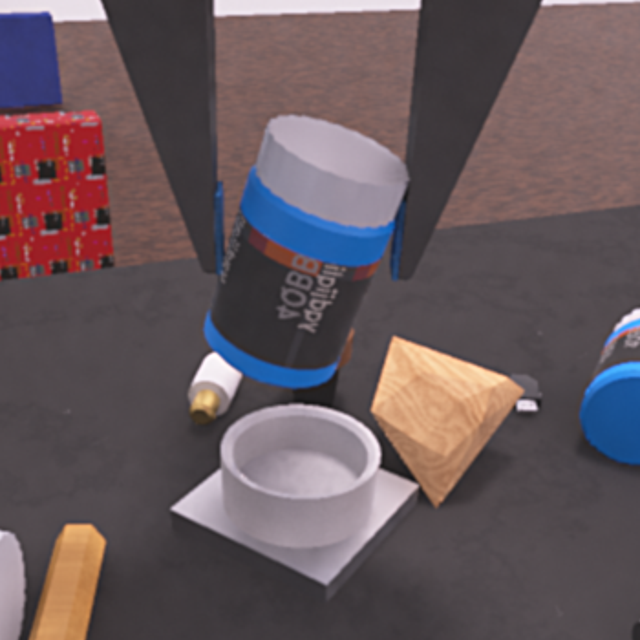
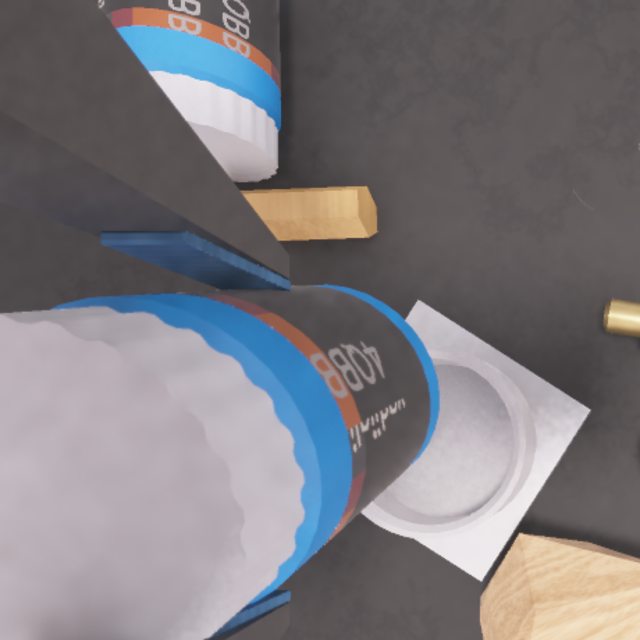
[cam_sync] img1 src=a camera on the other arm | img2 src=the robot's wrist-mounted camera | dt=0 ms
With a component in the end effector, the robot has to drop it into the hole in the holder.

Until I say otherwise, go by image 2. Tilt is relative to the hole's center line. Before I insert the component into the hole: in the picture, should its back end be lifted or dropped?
Lifted
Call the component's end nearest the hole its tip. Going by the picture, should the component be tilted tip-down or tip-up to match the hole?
tip-down
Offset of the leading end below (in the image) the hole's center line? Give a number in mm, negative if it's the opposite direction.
-12
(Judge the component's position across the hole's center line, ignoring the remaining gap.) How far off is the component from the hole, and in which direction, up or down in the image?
12 mm up
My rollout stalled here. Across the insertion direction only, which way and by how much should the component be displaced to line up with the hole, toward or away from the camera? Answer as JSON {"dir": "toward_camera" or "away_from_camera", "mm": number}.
{"dir": "toward_camera", "mm": 6}
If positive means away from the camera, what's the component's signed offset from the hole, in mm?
+6 mm
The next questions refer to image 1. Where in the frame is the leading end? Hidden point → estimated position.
(269, 350)
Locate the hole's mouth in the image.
(300, 448)
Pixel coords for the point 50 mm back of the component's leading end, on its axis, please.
(320, 205)
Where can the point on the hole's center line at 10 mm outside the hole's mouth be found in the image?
(302, 425)
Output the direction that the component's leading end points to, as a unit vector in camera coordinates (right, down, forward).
[-0.31, 0.73, 0.61]
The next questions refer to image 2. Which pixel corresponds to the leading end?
(341, 389)
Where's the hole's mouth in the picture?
(428, 441)
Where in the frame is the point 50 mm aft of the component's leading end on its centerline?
(167, 463)
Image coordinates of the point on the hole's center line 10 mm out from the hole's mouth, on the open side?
(416, 442)
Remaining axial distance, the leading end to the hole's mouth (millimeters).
42 mm
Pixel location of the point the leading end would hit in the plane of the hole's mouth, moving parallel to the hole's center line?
(410, 400)
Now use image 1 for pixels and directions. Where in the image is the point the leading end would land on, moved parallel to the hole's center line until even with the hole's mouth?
(266, 455)
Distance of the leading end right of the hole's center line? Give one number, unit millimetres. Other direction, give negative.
-12
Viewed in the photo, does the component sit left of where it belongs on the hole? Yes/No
Yes
